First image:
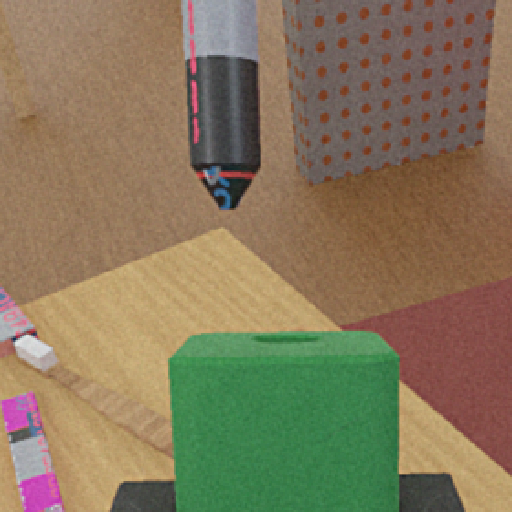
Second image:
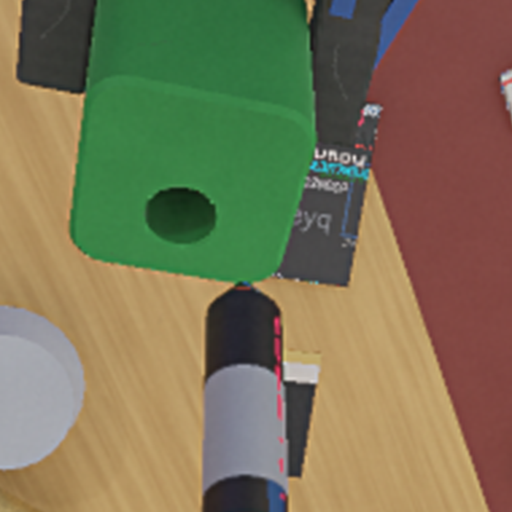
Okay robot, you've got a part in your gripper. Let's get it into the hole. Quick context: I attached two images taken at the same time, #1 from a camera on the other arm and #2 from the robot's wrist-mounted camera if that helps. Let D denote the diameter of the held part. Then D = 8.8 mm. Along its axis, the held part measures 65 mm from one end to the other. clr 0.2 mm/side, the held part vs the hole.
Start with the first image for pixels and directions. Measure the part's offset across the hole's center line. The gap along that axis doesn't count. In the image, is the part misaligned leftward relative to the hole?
Yes
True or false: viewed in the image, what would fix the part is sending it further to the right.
True
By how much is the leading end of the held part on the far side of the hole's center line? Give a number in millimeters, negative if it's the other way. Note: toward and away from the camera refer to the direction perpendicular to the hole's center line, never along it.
-4.9
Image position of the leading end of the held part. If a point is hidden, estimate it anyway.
(227, 209)
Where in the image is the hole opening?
(287, 338)
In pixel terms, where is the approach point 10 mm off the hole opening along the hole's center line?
(285, 263)
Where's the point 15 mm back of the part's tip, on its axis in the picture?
(222, 81)
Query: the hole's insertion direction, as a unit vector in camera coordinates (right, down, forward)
[0.00, 0.97, 0.23]
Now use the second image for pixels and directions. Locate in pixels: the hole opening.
(180, 218)
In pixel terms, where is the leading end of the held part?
(243, 286)
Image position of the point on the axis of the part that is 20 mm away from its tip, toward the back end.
(244, 412)
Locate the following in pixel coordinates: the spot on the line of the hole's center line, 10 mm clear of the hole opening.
(178, 270)
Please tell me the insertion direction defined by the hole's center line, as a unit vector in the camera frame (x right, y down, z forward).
[-0.04, -0.79, 0.61]
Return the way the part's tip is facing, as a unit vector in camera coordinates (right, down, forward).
[-0.05, -0.79, 0.61]
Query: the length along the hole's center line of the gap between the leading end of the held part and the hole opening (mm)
16.8
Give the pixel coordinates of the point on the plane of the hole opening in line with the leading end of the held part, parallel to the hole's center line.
(243, 196)
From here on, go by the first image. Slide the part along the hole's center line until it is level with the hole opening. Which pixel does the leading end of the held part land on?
(232, 343)
